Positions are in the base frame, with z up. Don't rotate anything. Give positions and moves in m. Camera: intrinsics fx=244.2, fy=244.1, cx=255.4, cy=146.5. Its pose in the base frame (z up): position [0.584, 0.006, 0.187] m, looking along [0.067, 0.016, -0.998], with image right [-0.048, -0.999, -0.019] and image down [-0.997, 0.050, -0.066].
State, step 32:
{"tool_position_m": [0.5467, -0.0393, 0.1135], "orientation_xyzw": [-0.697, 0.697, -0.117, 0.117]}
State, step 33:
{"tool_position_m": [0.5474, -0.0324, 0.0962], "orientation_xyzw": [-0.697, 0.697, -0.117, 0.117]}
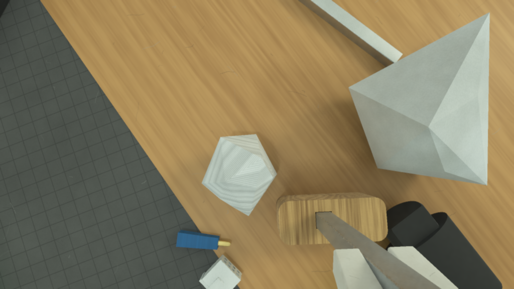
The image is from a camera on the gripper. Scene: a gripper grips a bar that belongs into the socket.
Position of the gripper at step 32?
[0.5467, -0.0393, 0.1135]
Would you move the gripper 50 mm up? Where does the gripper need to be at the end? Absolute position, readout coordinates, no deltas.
[0.5474, -0.0324, 0.1462]
